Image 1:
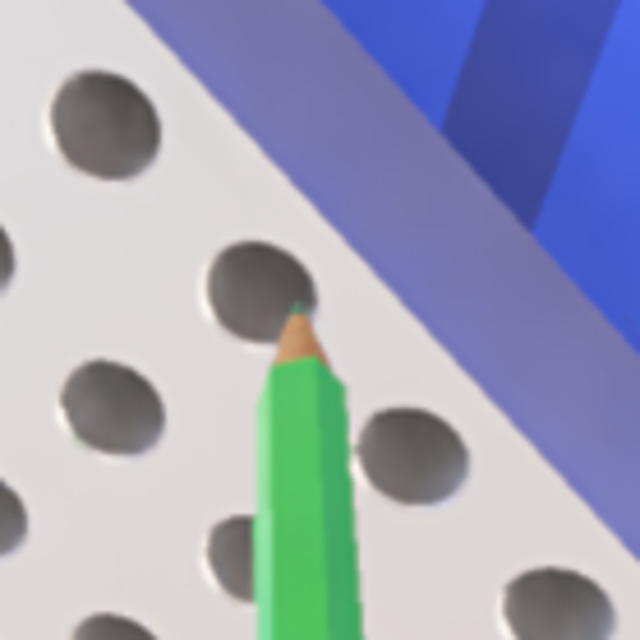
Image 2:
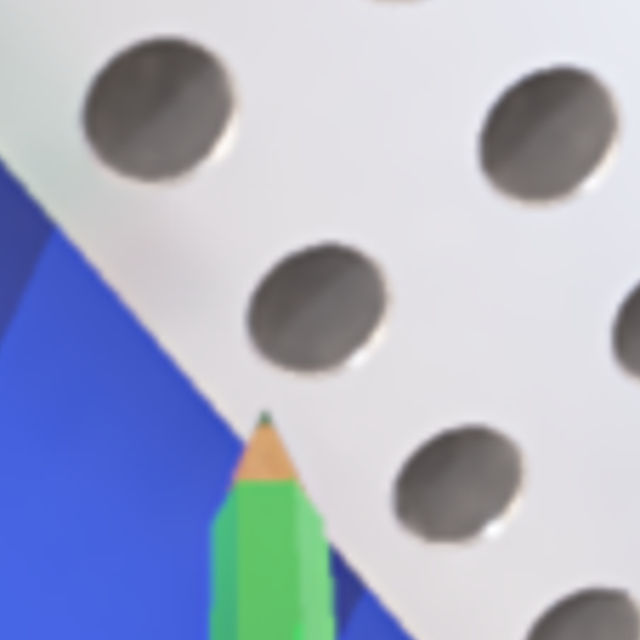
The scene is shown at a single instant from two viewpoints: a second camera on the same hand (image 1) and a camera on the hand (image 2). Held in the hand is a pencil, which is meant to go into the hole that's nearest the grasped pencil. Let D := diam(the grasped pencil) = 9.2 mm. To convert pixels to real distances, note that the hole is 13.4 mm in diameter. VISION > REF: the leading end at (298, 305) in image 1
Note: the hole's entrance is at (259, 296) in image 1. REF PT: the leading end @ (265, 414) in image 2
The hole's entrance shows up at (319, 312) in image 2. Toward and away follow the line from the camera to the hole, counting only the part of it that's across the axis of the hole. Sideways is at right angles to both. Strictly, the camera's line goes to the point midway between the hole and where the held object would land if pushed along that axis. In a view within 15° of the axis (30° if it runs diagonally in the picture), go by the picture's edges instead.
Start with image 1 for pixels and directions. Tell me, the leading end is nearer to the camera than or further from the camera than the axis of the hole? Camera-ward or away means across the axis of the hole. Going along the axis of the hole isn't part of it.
Nearer
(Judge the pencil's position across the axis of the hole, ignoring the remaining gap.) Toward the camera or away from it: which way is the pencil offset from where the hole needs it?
Toward
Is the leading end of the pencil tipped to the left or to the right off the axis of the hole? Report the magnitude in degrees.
Left, 14 deg
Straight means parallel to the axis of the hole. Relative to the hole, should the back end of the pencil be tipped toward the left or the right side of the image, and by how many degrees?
Toward the left side, 14 degrees
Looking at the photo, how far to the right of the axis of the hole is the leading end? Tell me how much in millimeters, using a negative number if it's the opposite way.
4.3
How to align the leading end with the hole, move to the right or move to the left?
Left
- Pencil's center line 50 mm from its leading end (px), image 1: (307, 590)
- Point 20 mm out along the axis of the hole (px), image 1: (206, 383)
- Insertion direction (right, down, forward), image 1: [0.27, -0.42, 0.87]
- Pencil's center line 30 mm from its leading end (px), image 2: (271, 603)
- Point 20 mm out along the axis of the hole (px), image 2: (391, 426)
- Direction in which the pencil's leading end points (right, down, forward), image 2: [0.00, -0.44, 0.90]
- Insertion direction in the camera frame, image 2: [-0.27, -0.47, 0.84]
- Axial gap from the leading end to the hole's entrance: 9.7 mm
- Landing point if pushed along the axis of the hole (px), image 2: (235, 359)
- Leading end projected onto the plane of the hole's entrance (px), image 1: (320, 265)
